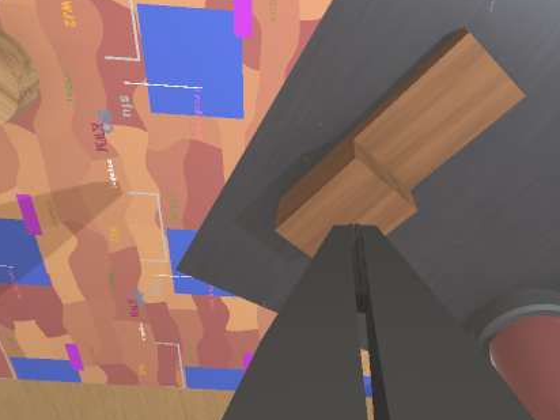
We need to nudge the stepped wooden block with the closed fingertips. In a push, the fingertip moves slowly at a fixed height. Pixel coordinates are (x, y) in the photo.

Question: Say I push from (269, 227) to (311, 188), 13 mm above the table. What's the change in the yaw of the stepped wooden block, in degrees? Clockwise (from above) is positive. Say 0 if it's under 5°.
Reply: 8
